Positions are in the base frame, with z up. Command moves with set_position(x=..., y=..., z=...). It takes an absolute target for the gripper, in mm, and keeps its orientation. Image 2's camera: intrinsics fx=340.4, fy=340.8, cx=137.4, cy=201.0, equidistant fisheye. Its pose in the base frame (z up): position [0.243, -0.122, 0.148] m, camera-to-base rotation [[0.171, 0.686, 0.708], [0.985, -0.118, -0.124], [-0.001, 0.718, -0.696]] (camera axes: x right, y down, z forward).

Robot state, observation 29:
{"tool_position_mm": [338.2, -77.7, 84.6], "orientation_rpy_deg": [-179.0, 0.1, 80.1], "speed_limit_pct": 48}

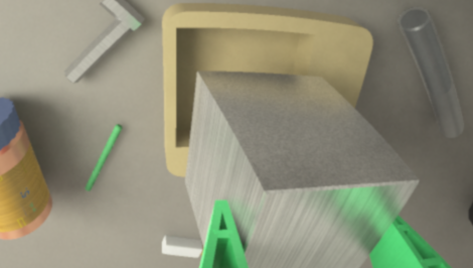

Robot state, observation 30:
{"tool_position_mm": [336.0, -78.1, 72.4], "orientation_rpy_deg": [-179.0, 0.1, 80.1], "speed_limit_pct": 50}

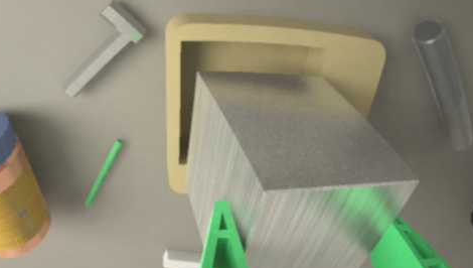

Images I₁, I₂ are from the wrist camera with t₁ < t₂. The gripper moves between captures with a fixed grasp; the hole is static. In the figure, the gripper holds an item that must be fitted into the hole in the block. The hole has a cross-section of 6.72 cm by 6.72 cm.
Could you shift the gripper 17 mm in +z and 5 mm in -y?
set_position(x=336.0, y=-83.1, z=89.4)
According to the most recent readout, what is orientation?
[-179.0, 0.1, 80.1]
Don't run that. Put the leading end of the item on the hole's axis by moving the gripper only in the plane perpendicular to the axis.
set_position(x=328.7, y=-77.3, z=72.4)
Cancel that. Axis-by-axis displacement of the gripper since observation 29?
[-2.2, -0.4, -12.2]
